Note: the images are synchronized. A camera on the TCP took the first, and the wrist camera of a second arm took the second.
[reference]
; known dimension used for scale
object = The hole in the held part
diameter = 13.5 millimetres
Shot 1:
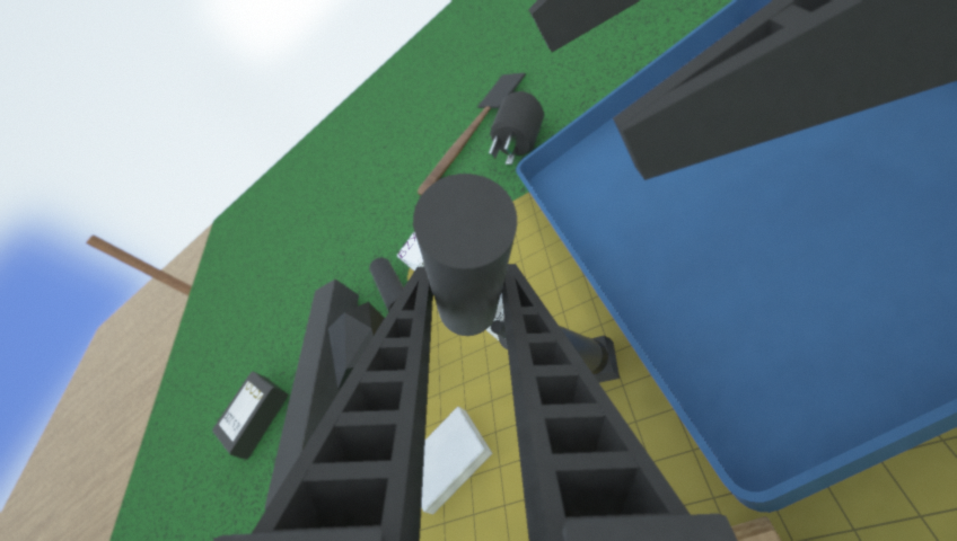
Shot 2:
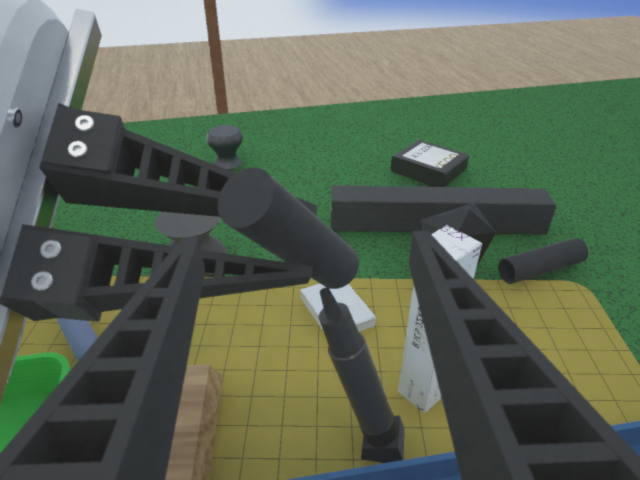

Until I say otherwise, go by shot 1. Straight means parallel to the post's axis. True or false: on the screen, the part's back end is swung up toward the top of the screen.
True
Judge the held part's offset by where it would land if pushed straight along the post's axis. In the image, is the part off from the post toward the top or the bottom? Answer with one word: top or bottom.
top
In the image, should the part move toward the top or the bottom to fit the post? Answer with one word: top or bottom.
bottom
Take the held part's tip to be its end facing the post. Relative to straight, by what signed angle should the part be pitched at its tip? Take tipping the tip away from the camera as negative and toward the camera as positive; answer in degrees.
+31°
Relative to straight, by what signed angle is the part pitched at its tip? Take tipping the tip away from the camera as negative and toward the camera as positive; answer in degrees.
-31°
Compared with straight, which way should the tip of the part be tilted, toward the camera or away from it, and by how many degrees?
Toward the camera, 31°
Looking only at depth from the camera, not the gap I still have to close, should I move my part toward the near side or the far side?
Toward the near side.
